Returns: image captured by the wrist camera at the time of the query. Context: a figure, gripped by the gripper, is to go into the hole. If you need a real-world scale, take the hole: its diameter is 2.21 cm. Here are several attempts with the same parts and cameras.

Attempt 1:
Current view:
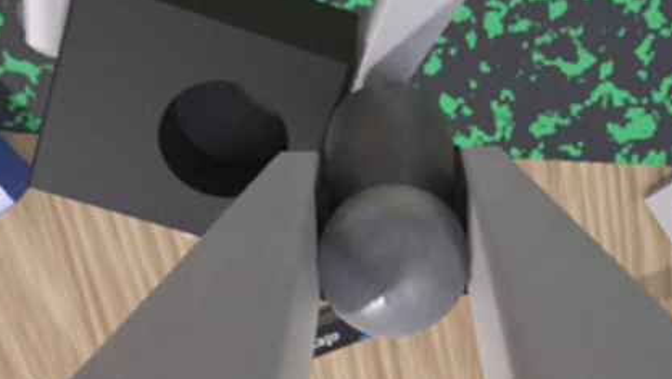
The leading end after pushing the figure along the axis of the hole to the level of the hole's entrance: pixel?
[390, 135]

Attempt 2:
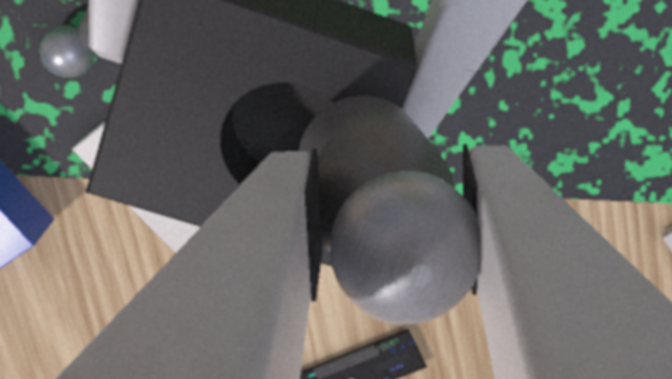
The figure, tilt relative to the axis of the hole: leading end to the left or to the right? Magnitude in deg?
7.2 deg left
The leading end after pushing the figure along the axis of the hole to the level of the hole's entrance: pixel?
[362, 152]

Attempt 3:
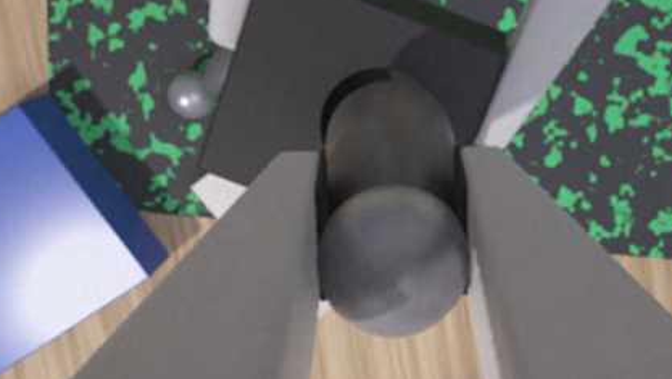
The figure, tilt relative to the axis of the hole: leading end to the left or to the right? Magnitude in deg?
7.1 deg left
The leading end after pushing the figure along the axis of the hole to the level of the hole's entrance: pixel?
[396, 128]

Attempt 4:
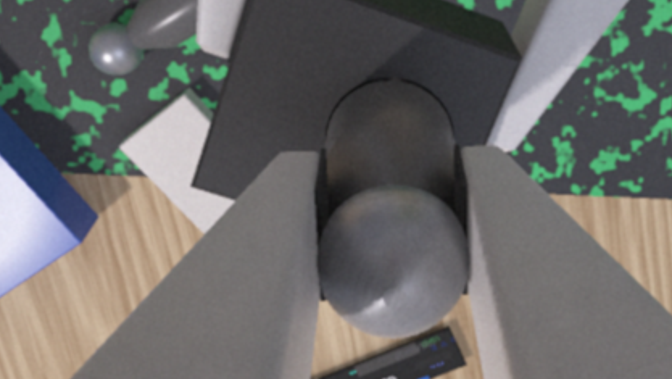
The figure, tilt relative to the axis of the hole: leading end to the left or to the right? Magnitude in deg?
0.0 deg
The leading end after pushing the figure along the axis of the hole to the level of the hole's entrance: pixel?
[390, 138]

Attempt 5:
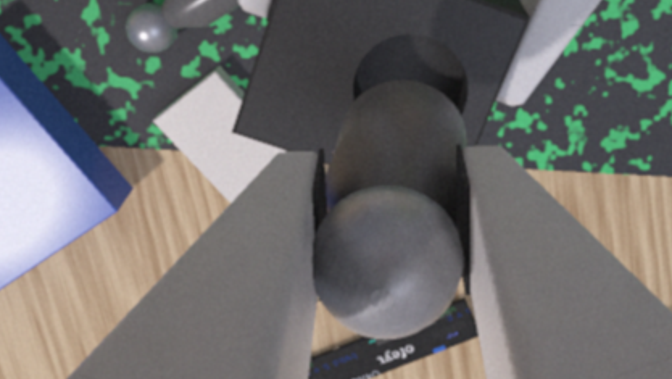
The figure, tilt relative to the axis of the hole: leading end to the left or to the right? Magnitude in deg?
2.8 deg right
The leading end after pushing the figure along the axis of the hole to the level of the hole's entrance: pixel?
[403, 102]
